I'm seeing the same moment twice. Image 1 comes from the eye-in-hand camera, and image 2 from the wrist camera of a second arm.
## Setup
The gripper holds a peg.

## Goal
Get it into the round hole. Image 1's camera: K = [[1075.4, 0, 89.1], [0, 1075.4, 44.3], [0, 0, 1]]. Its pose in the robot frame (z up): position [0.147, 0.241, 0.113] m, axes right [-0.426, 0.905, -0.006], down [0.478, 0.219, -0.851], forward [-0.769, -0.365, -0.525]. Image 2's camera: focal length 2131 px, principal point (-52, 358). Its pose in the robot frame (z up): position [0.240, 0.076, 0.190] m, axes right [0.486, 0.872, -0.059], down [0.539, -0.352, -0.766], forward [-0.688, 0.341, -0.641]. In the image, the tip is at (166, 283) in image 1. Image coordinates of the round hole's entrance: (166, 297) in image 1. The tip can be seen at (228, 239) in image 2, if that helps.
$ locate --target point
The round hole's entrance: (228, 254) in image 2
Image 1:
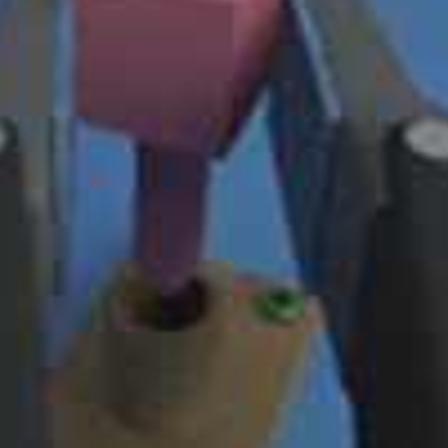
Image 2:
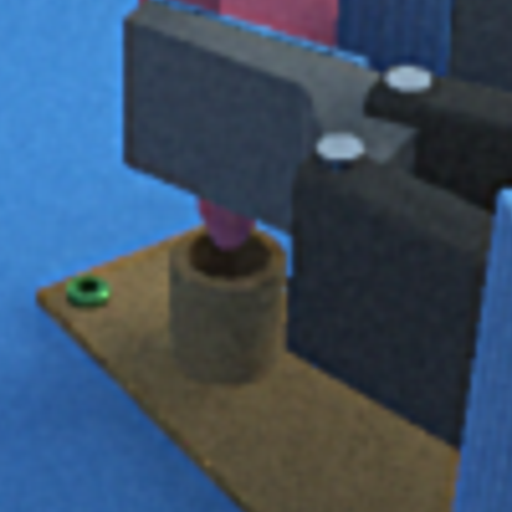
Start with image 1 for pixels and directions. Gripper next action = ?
It's lined up and straight, so push it straight in.
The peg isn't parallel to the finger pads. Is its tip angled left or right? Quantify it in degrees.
0°
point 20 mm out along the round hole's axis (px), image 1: (171, 166)
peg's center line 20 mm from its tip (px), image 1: (172, 149)
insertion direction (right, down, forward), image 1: [0.01, 0.85, 0.53]
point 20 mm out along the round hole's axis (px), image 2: (232, 127)
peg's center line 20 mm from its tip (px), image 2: (232, 111)
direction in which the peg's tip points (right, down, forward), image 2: [0.06, 0.77, 0.64]
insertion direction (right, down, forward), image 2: [0.06, 0.77, 0.64]
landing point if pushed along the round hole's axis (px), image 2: (228, 254)
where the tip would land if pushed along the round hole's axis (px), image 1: (166, 297)
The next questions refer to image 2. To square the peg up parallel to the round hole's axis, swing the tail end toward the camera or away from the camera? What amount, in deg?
0°
